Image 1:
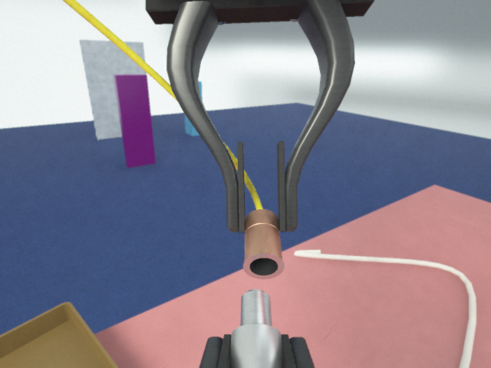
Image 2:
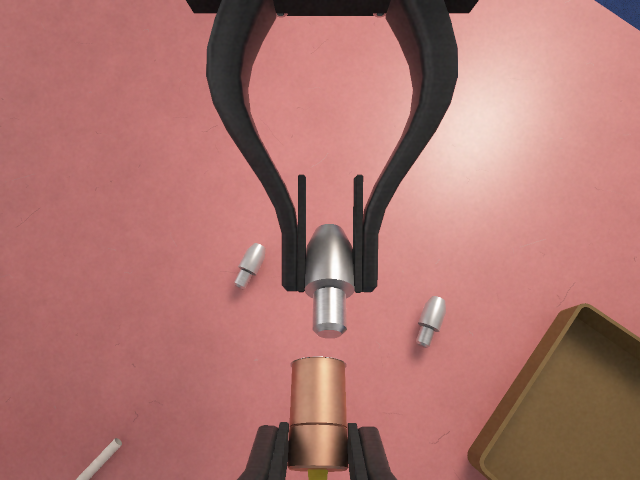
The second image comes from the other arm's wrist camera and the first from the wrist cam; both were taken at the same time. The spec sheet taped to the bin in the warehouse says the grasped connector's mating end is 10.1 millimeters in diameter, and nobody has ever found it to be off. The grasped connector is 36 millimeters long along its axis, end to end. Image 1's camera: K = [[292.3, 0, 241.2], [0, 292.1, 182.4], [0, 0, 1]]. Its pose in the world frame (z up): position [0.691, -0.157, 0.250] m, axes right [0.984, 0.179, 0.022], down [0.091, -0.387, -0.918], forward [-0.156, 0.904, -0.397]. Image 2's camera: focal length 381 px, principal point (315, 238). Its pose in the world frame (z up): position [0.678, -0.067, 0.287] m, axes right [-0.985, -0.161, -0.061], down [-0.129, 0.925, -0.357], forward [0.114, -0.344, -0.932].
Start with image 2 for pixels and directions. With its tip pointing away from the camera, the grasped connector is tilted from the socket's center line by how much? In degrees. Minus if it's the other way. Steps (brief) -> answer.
Tip at (329, 334)
30 mm back along its center line: (329, 247)
If it were straight, that would be at (328, 247)
The difference has a component of 0.1 px farther from the camera
At about 1.65 px/mm, that's 0.1 / 1.65 = 0.1 mm
Its tail end leans asin(0.1 / 30) = 0° that way
So: 0

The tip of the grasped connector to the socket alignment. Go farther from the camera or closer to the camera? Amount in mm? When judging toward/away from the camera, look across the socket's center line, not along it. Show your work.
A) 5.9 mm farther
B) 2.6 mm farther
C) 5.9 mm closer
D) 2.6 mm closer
Image 2: tip at (329, 334), socket at (318, 365)
Image 1: tip at (255, 294), socket at (263, 266)
Let g be the gap along the axis, d the offset away from image 2's camera, and s the offset to the right in image 2
s ≈ 3.1 mm
In image 2 it looks 8.6 mm out along the axis: 0.96 g - 0.28 d = 8.6
In image 1 it looks 9.2 mm out along the axis: 0.8 g + 0.6 d - 0.03 s = 9.2
Solving: g = 9.7 mm, d = 2.6 mm
So: D

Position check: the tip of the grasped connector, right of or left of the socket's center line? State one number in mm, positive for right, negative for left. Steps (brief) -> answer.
Tip at (329, 334), socket at (318, 365)
Gap along the axis ≈ 9.7 mm
Pushed straight in, it lands at (329, 368)
Its miss has a component of 11.5 px right
Scale that way ≈ 3.69 px/mm
Offset = 11.5 / 3.69 = 3.1 mm
So: 3.1
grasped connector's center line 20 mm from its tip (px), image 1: (256, 357)
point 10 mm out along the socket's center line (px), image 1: (264, 291)
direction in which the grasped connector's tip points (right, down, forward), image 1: [0.03, -0.60, 0.80]
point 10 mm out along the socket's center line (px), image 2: (318, 329)
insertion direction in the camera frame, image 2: [-0.01, 0.82, -0.57]
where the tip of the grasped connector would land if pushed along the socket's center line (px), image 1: (255, 271)
